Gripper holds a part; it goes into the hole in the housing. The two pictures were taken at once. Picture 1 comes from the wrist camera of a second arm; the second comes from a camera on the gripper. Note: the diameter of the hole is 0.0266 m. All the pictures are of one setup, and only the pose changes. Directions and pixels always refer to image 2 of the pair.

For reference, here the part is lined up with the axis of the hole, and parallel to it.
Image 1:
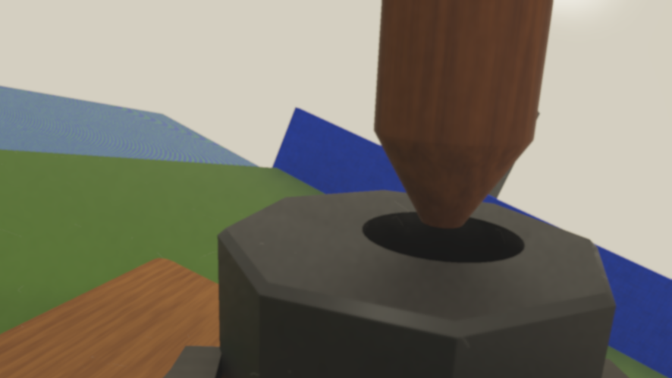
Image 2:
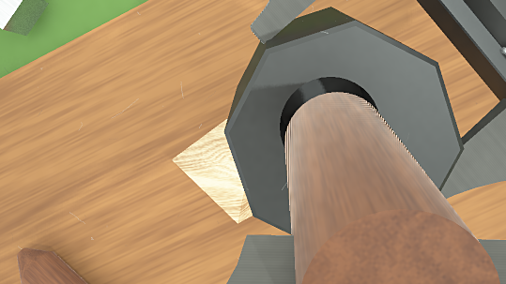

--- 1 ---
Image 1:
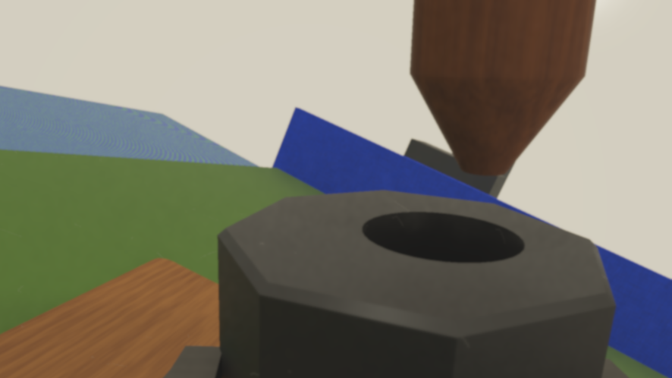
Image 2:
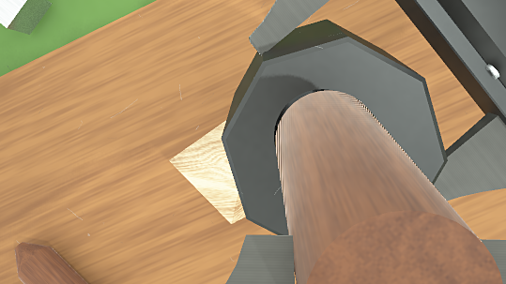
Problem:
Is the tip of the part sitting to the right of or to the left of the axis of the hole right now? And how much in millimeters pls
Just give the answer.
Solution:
1.3 mm left
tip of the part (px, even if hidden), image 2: (320, 126)
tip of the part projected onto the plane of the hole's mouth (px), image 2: (317, 116)

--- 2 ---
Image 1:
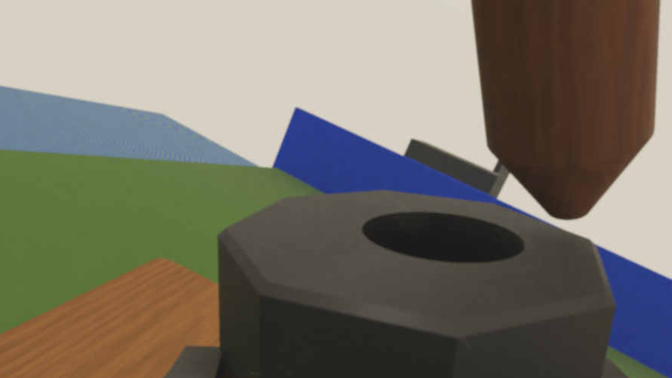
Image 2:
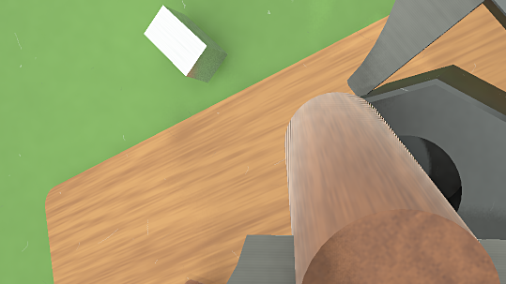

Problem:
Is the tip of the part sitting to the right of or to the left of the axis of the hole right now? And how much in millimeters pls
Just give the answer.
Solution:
19.5 mm left
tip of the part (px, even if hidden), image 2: (330, 128)
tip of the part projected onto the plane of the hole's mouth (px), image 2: (333, 126)

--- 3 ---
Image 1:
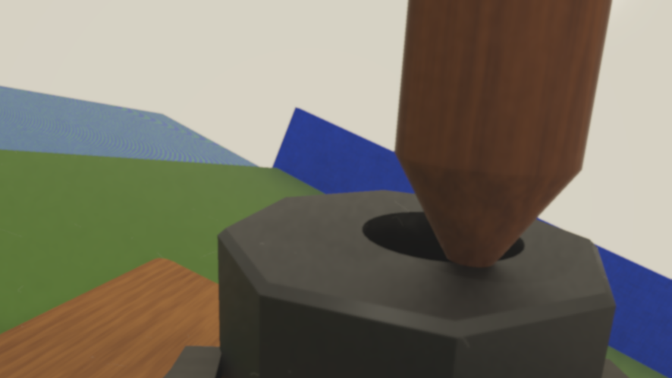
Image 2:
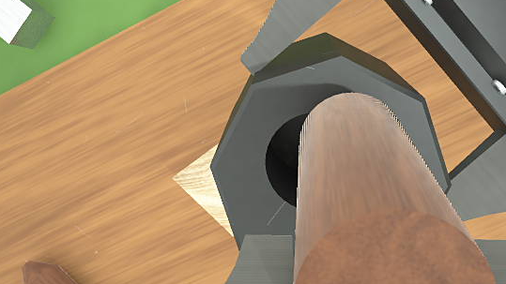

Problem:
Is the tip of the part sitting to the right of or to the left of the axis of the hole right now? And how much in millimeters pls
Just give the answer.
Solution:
10.2 mm right
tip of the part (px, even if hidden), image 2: (347, 129)
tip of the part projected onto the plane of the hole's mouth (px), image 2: (347, 128)
